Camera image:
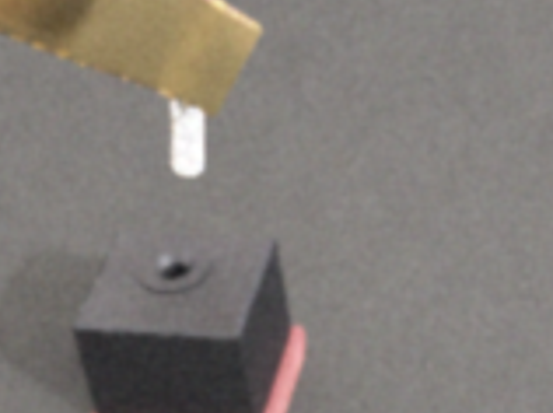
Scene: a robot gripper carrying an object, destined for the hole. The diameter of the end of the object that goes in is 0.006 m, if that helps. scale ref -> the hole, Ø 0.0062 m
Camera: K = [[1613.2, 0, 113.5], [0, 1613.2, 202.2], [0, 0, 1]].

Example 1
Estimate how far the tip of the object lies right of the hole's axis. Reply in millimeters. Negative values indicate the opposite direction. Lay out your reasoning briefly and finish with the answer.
Leading end at (187, 168), hole at (173, 266)
Gap along the axis ≈ 20.7 mm
Pushed straight in, it lands at (204, 244)
Its miss has a component of 34.2 px right
Scale that way ≈ 4.58 px/mm
Offset = 34.2 / 4.58 = 7.5 mm
Answer: 7.5
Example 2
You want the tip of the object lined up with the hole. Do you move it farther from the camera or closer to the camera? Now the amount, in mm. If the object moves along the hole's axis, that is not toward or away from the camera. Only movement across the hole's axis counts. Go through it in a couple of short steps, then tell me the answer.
Leading end at (187, 168), hole at (173, 266)
Gap along the axis ≈ 20.7 mm
Pushed straight in, it lands at (204, 244)
Its miss has a component of 15.4 px farther from the camera
Scale that way ≈ 2.79 px/mm
Offset = 15.4 / 2.79 = 5.5 mm
Answer: closer, 5.5 mm
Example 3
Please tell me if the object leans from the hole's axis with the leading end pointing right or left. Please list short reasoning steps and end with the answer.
Leading end at (187, 168)
10 mm back along its center line: (186, 128)
If it were straight, that would be at (179, 129)
The difference has a component of 7.3 px right
At about 4.79 px/mm, that's 7.3 / 4.79 = 1.5 mm
Its rear end leans asin(1.5 / 10) = 9° that way, so its leading end points left
Answer: left
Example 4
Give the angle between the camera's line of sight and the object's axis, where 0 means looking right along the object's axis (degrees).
57 deg
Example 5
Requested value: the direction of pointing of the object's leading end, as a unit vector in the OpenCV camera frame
[0.05, 0.83, 0.56]
